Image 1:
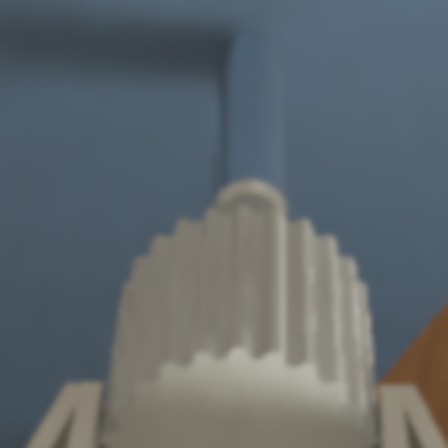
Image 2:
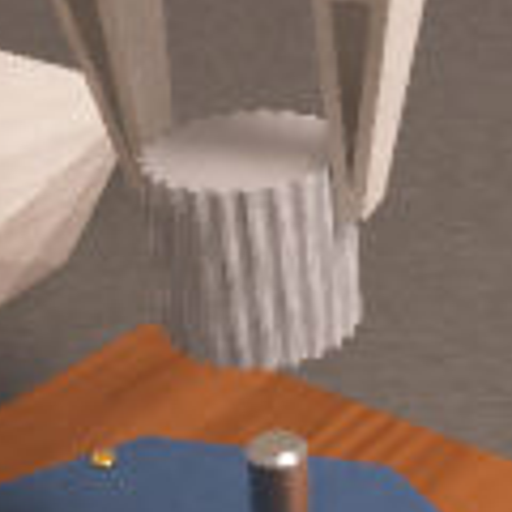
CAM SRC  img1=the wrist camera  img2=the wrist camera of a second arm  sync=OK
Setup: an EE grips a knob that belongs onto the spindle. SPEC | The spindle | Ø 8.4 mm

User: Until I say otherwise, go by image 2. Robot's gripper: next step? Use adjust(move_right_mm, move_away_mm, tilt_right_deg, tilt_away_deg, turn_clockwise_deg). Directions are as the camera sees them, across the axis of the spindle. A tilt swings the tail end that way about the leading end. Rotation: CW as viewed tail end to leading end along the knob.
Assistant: adjust(0.5, -0.5, 2, 1, 0)

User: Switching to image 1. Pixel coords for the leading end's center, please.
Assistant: x=244, y=313

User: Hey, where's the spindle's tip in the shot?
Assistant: x=249, y=217

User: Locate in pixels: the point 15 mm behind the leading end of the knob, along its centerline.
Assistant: x=241, y=409

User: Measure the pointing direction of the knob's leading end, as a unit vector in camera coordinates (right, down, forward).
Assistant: [0.00, -0.34, 0.94]

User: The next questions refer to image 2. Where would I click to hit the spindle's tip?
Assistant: x=275, y=443

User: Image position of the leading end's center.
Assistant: x=262, y=319

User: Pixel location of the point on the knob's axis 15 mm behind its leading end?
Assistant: x=251, y=211

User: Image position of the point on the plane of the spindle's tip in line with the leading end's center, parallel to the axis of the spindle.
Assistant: x=271, y=441

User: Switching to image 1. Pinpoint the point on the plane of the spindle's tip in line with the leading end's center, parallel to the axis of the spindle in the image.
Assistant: x=243, y=216
